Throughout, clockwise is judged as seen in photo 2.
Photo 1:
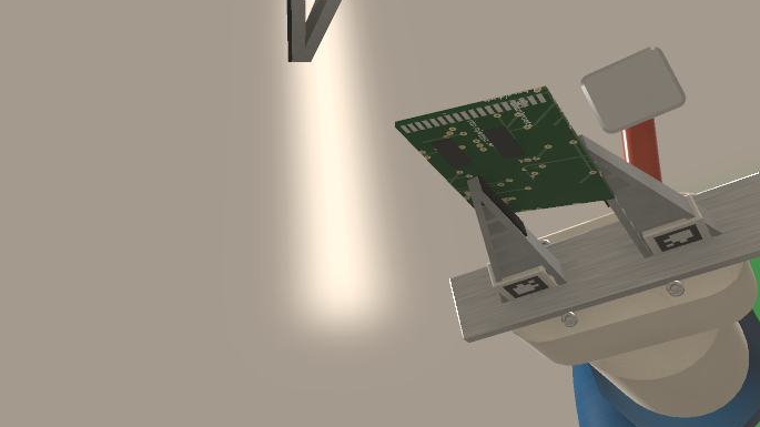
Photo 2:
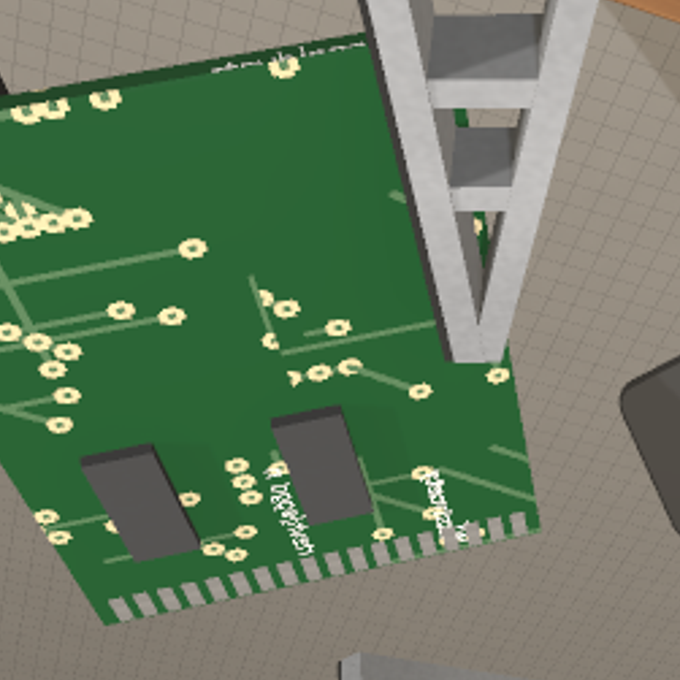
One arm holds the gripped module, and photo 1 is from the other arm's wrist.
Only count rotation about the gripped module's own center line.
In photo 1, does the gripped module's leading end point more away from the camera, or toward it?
toward

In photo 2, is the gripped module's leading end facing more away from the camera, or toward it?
away

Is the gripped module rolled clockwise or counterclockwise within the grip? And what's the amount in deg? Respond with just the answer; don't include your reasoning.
counterclockwise, 14.0 degrees
